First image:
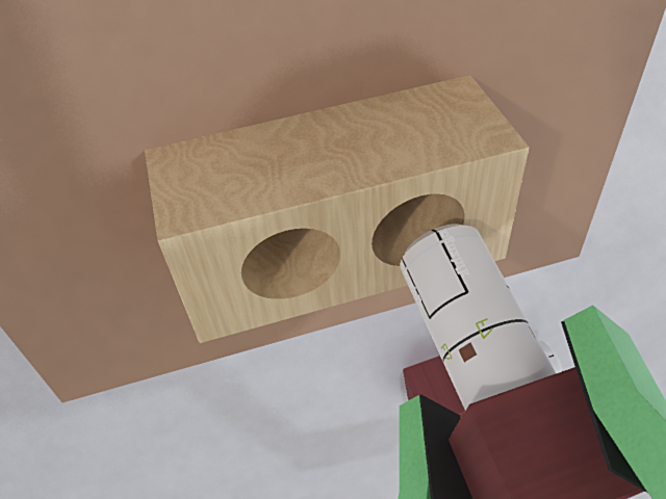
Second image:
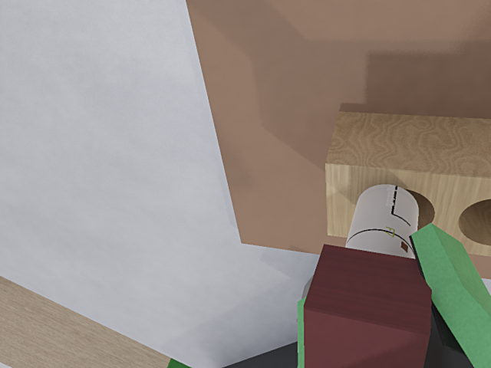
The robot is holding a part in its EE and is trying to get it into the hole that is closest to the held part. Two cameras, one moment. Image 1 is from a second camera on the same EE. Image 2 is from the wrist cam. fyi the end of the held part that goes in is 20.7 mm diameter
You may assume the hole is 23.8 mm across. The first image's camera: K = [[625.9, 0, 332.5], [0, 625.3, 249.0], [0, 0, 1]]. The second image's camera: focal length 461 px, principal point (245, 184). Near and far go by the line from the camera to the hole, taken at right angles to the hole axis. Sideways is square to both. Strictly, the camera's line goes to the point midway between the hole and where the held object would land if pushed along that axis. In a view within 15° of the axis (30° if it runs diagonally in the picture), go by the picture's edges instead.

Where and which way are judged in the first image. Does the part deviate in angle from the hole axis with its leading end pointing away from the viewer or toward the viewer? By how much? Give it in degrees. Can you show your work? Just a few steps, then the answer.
If it were straight, the part would be seen about 53° from end-on
It's seen about 64° from end-on
Its tail end leans 64 - 53 = 11° away from the viewer, so its leading end points toward the viewer
Answer: toward, 11°

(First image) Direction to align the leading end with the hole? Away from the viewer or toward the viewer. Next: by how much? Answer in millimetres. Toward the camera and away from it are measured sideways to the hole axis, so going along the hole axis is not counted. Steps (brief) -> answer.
The first image: leading end at (436, 244), hole at (418, 231)
The second image: leading end at (387, 206), hole at (399, 212)
Let g be the gap along the axis, d the offset away from the first image's camera, and s the offset to the right in the first image
s ≈ 2.2 mm
In the first image it looks 4.9 mm out along the axis: 0.78 g + 0.63 d - 0.01 s = 4.9
In the second image it looks -1.8 mm out along the axis: 0.73 g - 0.65 d + 0.23 s = -1.8
Solving: g = 1.8 mm, d = 5.6 mm
Answer: toward, 5.6 mm
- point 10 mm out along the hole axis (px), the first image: (434, 261)
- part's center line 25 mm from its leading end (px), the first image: (481, 334)
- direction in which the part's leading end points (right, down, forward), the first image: [-0.32, -0.81, 0.49]
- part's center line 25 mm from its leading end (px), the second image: (379, 251)
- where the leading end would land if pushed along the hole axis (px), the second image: (387, 202)
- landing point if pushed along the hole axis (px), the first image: (433, 239)

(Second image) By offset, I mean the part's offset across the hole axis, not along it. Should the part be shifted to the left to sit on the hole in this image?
No

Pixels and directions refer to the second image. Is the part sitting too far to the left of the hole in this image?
Yes
